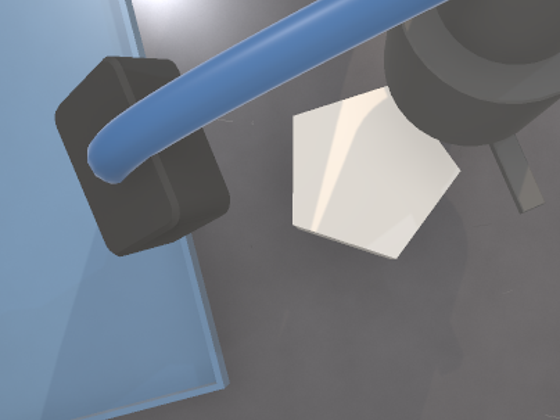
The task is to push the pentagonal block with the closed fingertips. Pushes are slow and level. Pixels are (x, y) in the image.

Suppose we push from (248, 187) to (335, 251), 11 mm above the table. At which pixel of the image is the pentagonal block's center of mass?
(366, 176)

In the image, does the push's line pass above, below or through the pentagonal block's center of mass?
Below it

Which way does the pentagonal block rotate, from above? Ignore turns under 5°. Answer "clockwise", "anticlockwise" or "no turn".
anticlockwise
